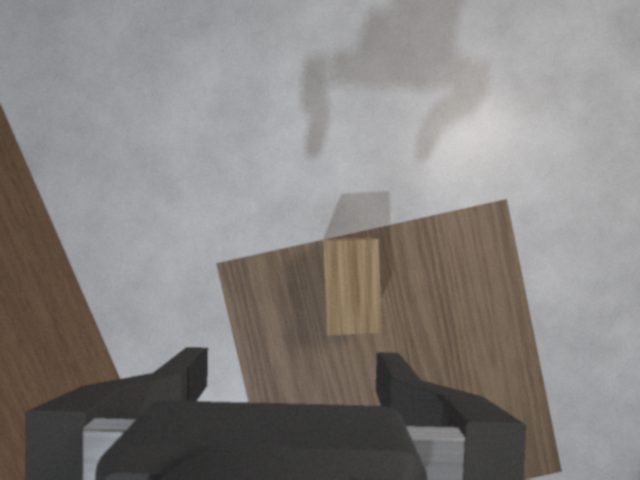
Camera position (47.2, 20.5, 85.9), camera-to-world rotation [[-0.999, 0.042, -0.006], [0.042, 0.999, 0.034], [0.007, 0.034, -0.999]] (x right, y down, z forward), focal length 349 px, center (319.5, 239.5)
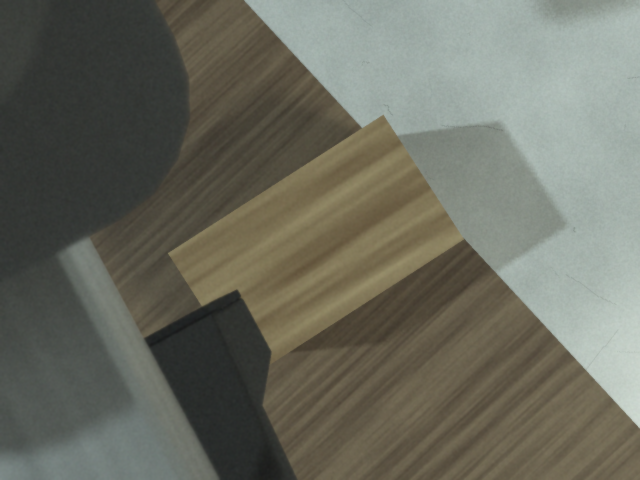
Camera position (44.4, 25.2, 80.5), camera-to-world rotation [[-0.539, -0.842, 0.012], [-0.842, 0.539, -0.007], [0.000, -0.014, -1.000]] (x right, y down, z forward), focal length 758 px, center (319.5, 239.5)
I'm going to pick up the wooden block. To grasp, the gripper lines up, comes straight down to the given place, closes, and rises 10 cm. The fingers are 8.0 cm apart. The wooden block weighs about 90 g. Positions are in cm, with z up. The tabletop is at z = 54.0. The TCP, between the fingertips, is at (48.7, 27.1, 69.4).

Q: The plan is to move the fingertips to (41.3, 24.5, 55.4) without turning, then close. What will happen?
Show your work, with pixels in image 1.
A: Open fingertips: (340, 269) and (431, 272)
Their height above the table: 1.4 cm
Way in: a finger hits the wooden block at (343, 286).
Answer: A finger hits the wooden block on the way in.

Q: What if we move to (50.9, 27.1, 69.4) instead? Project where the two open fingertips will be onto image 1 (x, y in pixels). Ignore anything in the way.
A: (159, 368) and (327, 373)

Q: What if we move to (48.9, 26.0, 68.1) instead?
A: (211, 334) and (366, 339)

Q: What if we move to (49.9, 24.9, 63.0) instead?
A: (218, 294) and (339, 298)

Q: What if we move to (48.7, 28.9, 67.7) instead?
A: (220, 386) and (371, 390)

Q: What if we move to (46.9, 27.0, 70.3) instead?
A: (241, 369) and (418, 374)

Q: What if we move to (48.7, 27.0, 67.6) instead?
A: (218, 349) and (370, 353)

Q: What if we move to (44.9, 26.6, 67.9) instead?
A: (289, 341) and (441, 345)

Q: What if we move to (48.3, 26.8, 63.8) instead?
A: (240, 326) and (365, 330)
